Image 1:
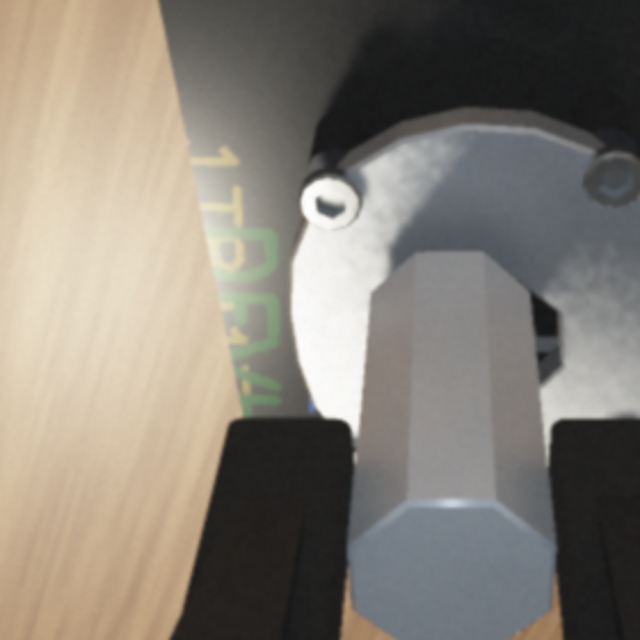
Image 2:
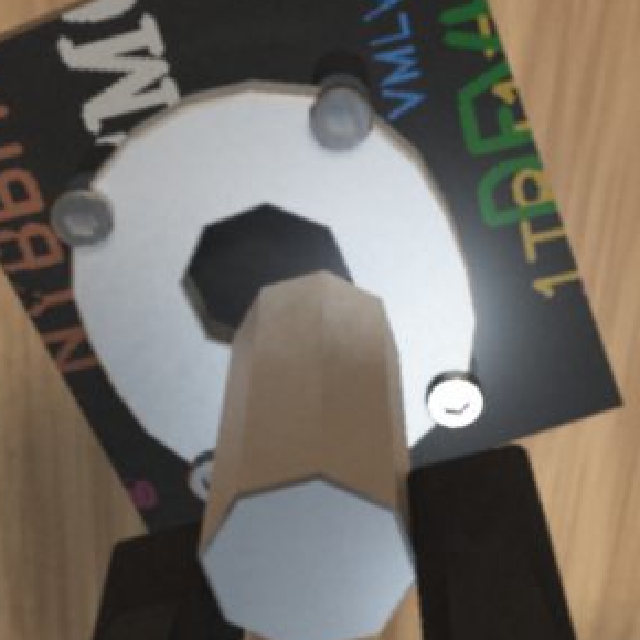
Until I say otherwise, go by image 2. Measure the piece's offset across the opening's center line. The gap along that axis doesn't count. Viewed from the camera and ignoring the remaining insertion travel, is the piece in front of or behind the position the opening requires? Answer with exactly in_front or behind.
behind
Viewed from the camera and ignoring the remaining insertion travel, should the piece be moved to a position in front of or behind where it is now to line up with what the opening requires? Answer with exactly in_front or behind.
in_front
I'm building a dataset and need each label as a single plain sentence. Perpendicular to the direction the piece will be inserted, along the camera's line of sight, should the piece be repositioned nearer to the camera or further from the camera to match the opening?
It should be repositioned nearer to the camera.
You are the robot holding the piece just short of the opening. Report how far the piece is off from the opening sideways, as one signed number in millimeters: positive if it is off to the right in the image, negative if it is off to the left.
+4.8 mm
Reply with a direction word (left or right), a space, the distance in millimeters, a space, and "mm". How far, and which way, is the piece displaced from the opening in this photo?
right 4.8 mm
